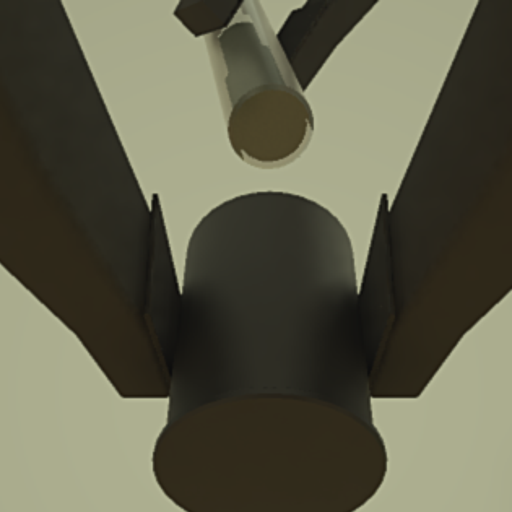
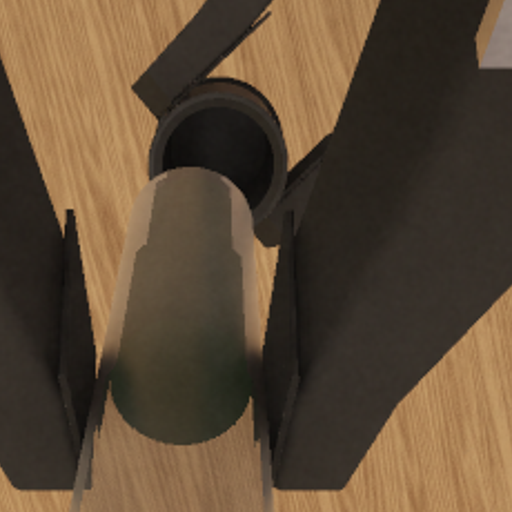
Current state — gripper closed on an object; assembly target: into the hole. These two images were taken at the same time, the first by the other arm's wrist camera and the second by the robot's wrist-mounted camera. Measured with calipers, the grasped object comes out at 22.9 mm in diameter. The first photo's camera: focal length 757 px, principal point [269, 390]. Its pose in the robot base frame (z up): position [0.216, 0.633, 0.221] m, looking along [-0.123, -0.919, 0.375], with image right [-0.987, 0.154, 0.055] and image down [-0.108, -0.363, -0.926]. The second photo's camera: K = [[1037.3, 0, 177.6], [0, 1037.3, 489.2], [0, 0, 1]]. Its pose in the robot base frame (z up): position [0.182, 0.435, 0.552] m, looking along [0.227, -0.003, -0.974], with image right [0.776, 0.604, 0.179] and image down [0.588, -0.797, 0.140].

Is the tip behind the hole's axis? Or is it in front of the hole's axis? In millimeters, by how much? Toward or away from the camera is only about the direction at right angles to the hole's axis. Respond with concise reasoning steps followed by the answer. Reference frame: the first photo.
Tip at [271, 129], hole at [269, 261]
Gap along the axis ≈ 62.2 mm
Pushed straight in, it lands at [272, 284]
Its miss has a component of 22.5 px away from the viewer
Scale that way ≈ 3.82 px/mm
Offset = 22.5 / 3.82 = 5.9 mm
So: behind, 5.9 mm
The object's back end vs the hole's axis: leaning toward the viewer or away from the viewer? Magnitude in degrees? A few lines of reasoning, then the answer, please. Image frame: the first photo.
Tip at [271, 129]
50 mm back along its center line: [248, 65]
If it were straight, that would be at [271, 45]
The difference has a component of 18.9 px away from the viewer
At about 3.23 px/mm, that's 18.9 / 3.23 = 5.9 mm
Its back end leans asin(5.9 / 50) = 7° that way, so its tip points toward the viewer
So: away, 7°
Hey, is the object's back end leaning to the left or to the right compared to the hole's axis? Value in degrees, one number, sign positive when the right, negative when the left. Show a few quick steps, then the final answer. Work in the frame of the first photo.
Tip at [271, 129]
50 mm back along its center line: [248, 65]
If it were straight, that would be at [271, 45]
The difference has a component of 22.8 px to the left
At about 3.24 px/mm, that's 22.8 / 3.24 = 7.0 mm
Its back end leans asin(7.0 / 50) = 8° that way, so its tip points to the right
So: -8
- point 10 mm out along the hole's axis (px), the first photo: [269, 231]
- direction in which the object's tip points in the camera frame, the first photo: [0.14, 0.65, -0.74]
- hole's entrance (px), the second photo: [217, 167]
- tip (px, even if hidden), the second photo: [190, 227]
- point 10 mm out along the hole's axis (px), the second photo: [217, 172]
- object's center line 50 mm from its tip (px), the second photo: [183, 349]
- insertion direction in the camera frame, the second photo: [0.04, -0.40, 0.91]
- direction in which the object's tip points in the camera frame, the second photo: [0.03, -0.56, 0.83]
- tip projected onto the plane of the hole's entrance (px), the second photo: [197, 182]
